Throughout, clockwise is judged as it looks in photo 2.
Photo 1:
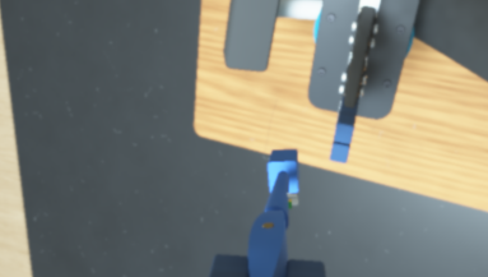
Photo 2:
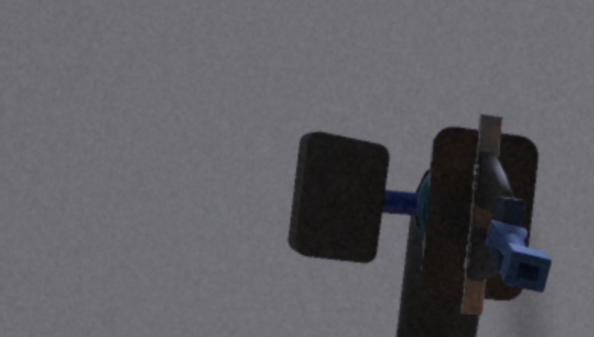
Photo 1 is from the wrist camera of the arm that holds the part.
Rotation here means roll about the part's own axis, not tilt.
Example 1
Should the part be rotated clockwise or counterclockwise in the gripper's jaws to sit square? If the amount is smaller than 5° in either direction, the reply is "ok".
counterclockwise
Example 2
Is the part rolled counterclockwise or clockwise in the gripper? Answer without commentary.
clockwise
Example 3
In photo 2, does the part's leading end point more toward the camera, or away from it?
toward
